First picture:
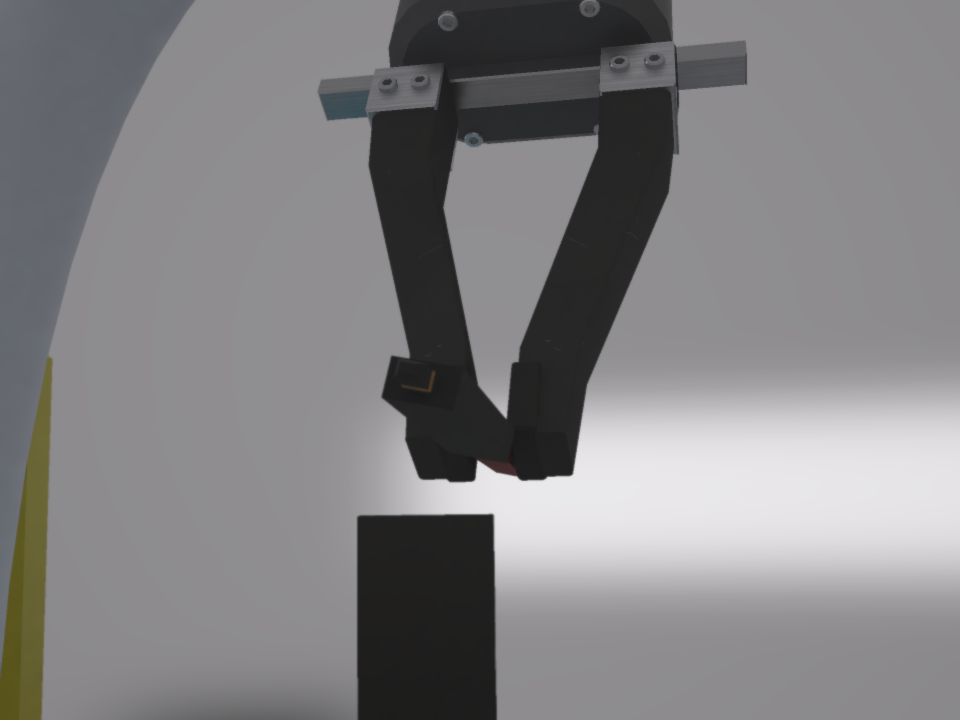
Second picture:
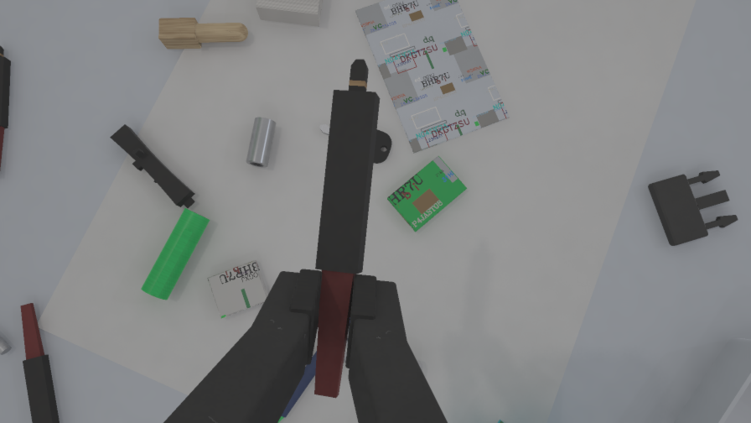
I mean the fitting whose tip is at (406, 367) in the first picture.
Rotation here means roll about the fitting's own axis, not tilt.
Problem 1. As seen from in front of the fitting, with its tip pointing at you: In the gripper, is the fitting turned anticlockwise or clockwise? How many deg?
clockwise, 12.2°
